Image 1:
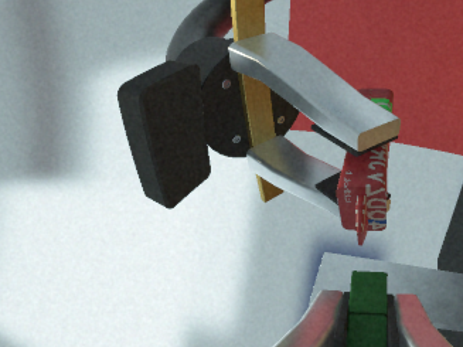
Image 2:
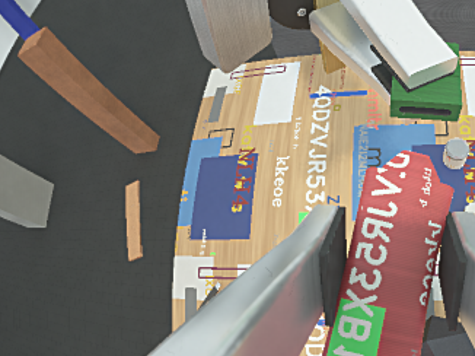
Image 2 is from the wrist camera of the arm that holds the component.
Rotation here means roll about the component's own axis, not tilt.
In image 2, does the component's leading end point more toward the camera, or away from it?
Away
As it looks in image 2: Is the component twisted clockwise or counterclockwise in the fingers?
Clockwise
